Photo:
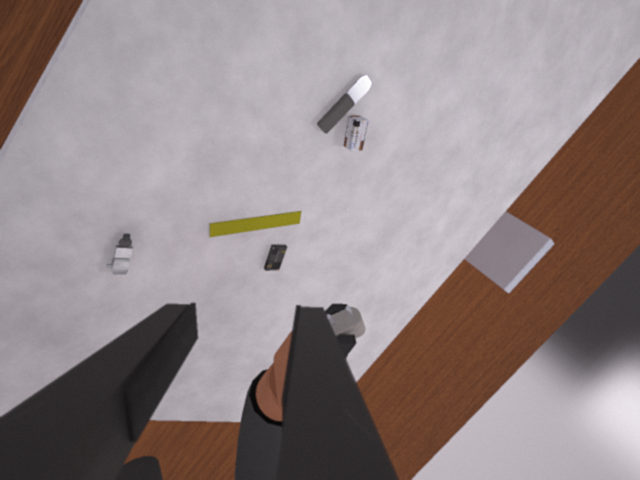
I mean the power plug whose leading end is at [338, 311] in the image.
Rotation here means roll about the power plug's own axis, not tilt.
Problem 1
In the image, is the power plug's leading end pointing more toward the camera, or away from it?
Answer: Toward
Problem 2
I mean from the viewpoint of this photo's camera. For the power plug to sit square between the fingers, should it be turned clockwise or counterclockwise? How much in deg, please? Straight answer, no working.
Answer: 10 degrees clockwise
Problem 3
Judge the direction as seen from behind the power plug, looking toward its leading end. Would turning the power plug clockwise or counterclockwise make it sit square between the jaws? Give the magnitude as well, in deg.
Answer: 10 degrees counterclockwise
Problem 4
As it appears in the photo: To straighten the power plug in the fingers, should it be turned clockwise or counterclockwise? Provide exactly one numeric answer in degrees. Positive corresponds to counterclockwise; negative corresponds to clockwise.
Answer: -10
